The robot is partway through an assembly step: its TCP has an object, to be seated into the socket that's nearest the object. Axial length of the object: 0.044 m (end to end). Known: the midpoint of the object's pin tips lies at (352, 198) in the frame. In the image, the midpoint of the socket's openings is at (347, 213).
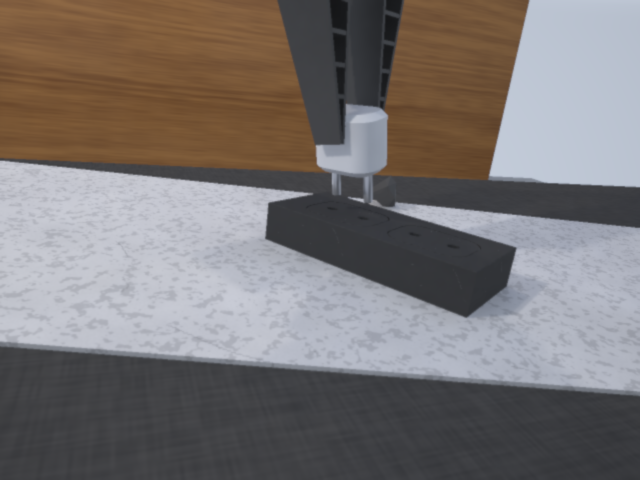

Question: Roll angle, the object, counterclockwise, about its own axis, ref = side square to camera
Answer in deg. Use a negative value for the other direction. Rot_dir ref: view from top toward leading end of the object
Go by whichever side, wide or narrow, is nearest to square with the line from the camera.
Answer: -35
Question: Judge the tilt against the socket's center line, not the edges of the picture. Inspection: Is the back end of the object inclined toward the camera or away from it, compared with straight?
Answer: The back end is inclined 8° toward the camera.
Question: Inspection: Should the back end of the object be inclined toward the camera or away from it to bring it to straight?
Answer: The back end should be inclined 8° away from the camera.
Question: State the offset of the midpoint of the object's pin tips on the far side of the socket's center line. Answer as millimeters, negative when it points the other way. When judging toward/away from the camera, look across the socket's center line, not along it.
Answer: 0.9
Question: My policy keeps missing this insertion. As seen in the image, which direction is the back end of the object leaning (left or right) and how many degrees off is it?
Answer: Left, 9 degrees
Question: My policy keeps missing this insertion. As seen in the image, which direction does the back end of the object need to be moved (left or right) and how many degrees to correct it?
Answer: Right, 9 degrees
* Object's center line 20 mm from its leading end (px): (351, 159)
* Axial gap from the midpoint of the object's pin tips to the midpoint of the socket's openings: 7.6 mm
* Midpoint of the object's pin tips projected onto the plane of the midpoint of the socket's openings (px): (350, 213)
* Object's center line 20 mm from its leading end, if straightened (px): (357, 158)
